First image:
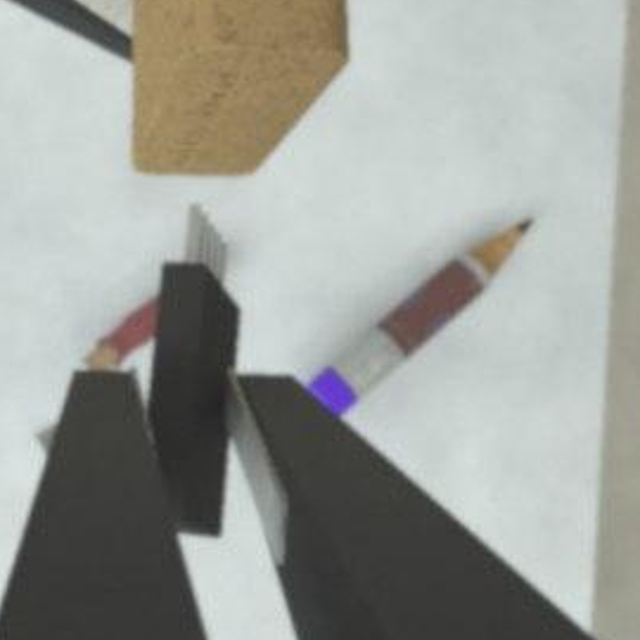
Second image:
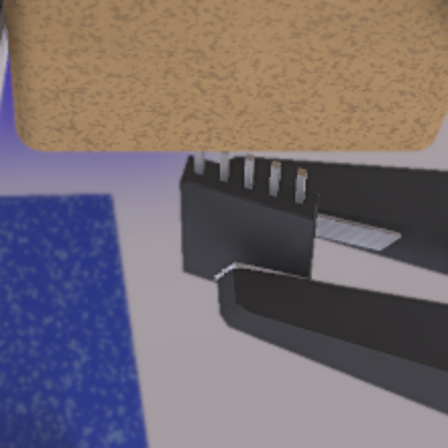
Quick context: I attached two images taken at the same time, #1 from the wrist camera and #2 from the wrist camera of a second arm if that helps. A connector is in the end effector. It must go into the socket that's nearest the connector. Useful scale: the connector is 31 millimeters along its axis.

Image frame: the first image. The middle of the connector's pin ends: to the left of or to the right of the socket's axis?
left

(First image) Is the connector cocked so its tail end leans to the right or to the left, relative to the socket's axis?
left

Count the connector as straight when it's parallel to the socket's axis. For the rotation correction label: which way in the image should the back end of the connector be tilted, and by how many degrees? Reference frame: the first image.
Right, 6°

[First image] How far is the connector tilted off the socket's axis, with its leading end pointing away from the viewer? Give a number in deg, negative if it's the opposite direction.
+5

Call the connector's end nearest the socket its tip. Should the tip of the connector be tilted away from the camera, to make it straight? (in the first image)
No

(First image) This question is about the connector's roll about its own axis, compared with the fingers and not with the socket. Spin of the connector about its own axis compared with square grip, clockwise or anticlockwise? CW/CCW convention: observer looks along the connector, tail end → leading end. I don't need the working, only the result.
anticlockwise

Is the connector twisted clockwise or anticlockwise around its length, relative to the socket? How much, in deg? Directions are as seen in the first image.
anticlockwise, 21 deg

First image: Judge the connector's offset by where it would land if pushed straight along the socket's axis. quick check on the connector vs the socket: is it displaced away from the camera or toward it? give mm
away from the camera, 6.2 mm

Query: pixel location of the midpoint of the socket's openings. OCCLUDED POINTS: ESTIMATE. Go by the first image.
(219, 96)

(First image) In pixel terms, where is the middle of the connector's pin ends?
(209, 224)

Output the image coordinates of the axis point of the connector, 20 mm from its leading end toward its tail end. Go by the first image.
(191, 415)

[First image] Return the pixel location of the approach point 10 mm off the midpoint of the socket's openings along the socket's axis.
(221, 190)

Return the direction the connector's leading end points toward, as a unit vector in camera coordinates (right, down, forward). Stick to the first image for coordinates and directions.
[0.13, -0.93, 0.33]

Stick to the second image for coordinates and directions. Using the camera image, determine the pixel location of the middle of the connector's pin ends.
(249, 157)

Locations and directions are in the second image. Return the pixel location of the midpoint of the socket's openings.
(309, 109)

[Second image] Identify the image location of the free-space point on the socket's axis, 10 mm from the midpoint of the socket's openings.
(299, 147)

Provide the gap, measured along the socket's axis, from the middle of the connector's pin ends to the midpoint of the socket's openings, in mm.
12.3 mm

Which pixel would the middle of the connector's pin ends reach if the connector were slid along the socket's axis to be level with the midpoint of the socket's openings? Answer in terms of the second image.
(259, 110)

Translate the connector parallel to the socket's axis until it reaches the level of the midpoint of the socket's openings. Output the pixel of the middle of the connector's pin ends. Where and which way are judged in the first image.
(208, 112)
